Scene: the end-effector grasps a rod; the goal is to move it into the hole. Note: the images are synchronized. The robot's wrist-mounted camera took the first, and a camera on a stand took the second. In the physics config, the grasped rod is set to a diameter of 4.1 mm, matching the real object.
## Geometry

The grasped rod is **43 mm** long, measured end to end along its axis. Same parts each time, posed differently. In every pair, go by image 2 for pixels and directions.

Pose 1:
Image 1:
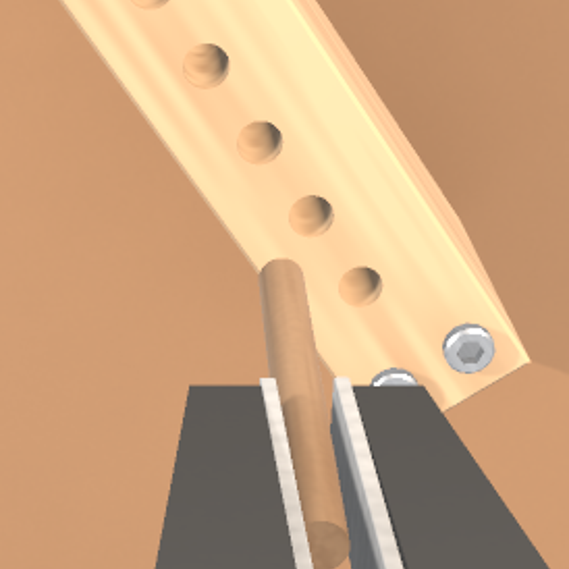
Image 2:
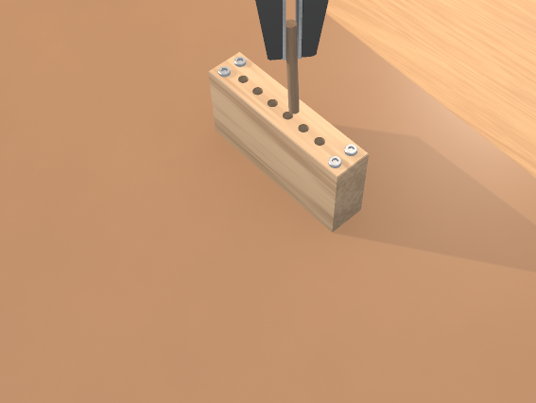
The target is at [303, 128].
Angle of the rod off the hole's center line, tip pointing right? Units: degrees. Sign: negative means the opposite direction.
2
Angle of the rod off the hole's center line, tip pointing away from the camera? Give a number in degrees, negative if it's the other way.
0

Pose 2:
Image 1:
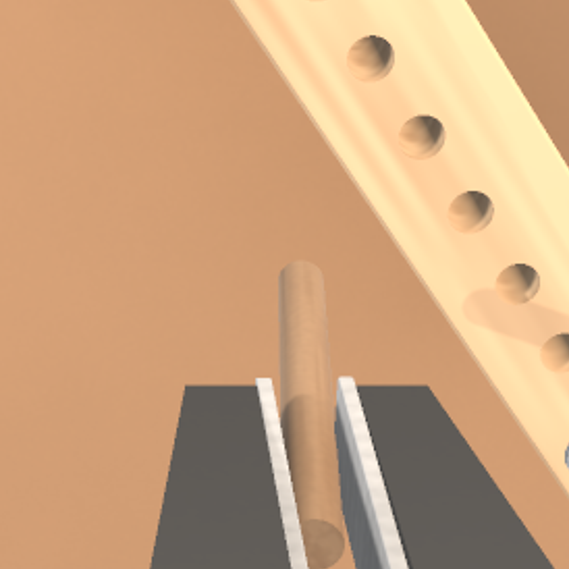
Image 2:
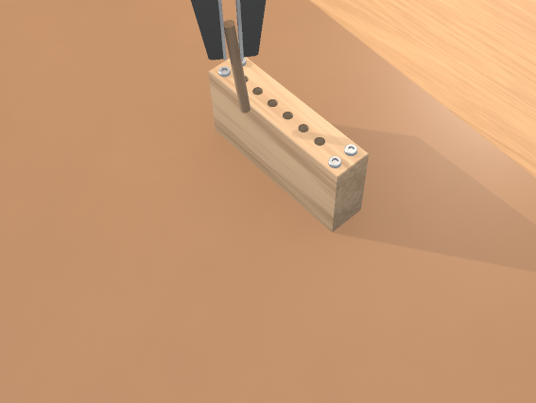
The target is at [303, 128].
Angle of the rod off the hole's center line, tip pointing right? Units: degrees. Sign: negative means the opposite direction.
5
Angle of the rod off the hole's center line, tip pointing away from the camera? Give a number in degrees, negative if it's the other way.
0

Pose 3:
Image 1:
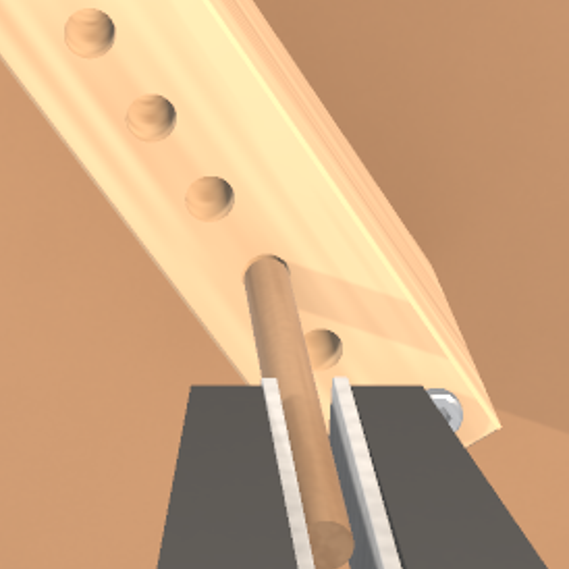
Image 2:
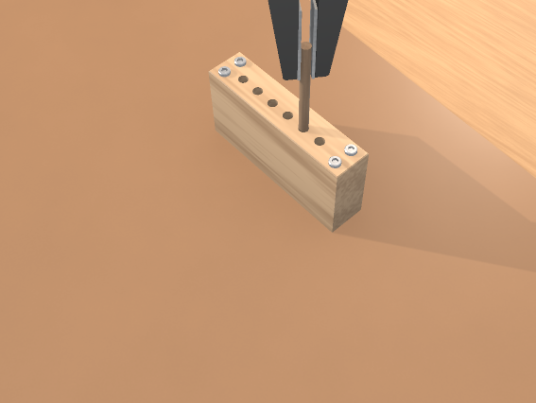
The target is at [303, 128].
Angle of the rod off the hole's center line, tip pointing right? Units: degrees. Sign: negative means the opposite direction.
0
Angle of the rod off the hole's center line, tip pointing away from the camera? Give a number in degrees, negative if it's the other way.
0

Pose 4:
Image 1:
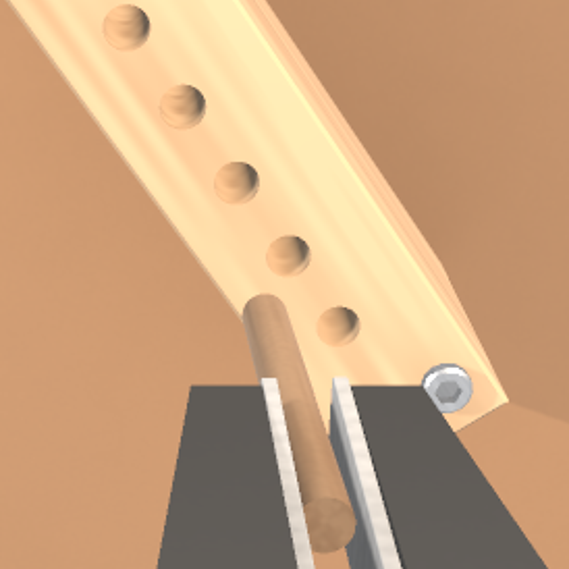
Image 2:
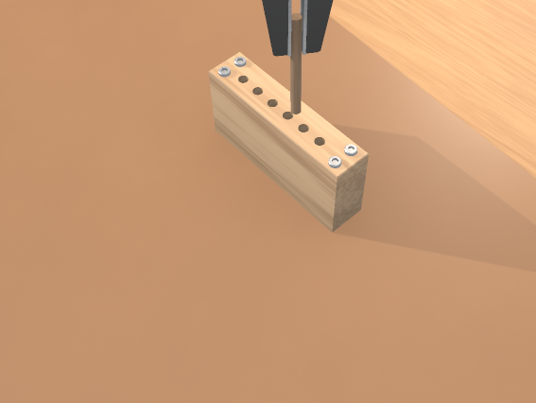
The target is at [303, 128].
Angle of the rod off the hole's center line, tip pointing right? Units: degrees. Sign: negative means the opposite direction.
1
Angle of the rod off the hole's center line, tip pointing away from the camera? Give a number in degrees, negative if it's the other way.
-5
